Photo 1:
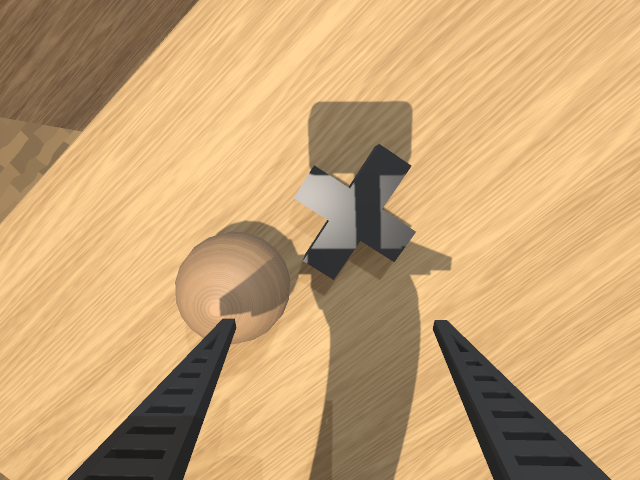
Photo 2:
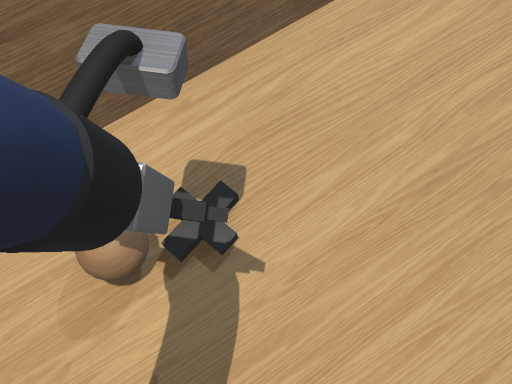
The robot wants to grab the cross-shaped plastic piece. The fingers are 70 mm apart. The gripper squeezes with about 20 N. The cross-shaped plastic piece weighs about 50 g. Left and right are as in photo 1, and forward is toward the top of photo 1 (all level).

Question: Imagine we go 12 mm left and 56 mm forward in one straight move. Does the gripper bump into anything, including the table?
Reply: No
